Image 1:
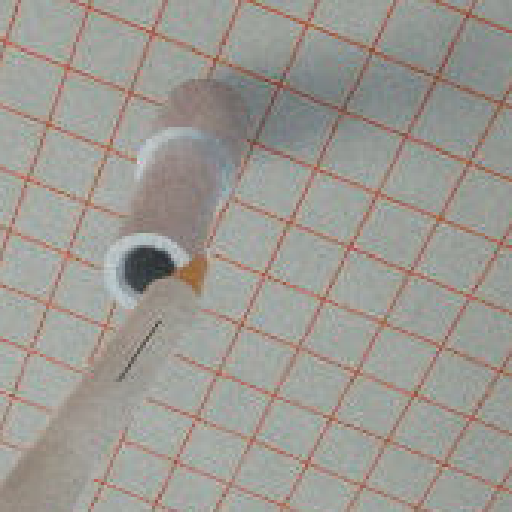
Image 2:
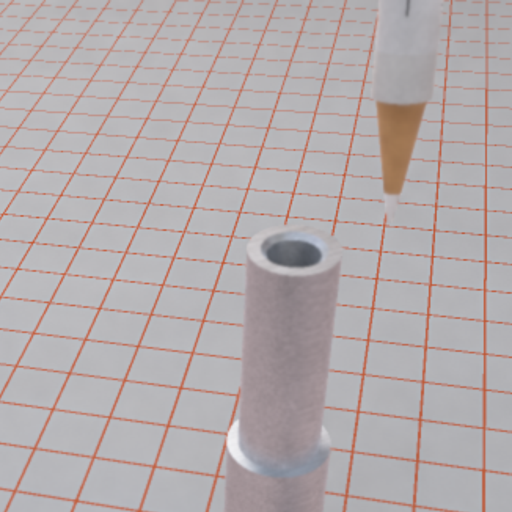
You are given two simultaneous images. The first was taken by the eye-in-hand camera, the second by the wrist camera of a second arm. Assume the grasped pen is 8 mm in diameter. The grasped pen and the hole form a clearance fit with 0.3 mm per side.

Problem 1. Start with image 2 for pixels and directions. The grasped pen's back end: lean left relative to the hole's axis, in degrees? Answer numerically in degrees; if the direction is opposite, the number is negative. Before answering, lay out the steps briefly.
Leading end at x=389, y=222
20 mm back along its center line: x=403, y=80
If it were straight, that would be at x=409, y=88
The difference has a component of 6.1 px left
At about 7.78 px/mm, that's 6.1 / 7.78 = 0.8 mm
Its back end leans asin(0.8 / 20) = 2° that way, so its leading end points right
Answer: 2
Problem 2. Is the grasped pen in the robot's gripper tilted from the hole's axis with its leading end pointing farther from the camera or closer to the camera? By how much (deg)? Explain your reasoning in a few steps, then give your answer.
Leading end at x=389, y=222
20 mm back along its center line: x=403, y=80
If it were straight, that would be at x=409, y=88
The difference has a component of 10.3 px farther from the camera
At about 3.17 px/mm, that's 10.3 / 3.17 = 3.2 mm
Its back end leans asin(3.2 / 20) = 9° that way, so its leading end points closer to the camera
Answer: closer, 9°
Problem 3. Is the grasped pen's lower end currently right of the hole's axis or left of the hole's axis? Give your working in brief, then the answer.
Leading end at x=389, y=222, hole at x=294, y=249
Gap along the axis ≈ 10.3 mm
Pushed straight in, it lands at x=380, y=282
Its miss has a component of 89.4 px right
Scale that way ≈ 6.62 px/mm
Offset = 89.4 / 6.62 = 13.5 mm
Answer: right
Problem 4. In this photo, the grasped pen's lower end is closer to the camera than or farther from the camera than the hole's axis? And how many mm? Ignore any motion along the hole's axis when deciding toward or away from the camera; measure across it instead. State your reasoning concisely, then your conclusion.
Image 2: leading end at x=389, y=222, hole at x=294, y=249
Image 1: leading end at x=210, y=249, hole at x=148, y=274
Let g be the gap along the axis, d the offset away from image 2's camera, and s the offset to the right in image 2
s ≈ 13.5 mm
In image 2 it looks 4.6 mm out along the axis: 0.85 g + 0.53 d - 0.02 s = 4.6
In image 1 it looks 7.3 mm across the axis (right is positive): -1.0 d = 7.3
Solving: g = 10.3 mm, d = -7.3 mm
Answer: closer, 7.3 mm
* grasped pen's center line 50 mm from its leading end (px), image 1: x=85, y=427
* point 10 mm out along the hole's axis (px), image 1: x=137, y=304
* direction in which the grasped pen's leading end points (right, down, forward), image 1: [0.33, -0.41, 0.85]
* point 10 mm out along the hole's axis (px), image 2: x=299, y=192
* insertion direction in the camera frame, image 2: [0.05, 0.75, 0.66]
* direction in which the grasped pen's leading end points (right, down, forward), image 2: [0.05, 0.85, 0.53]
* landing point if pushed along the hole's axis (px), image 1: x=218, y=219
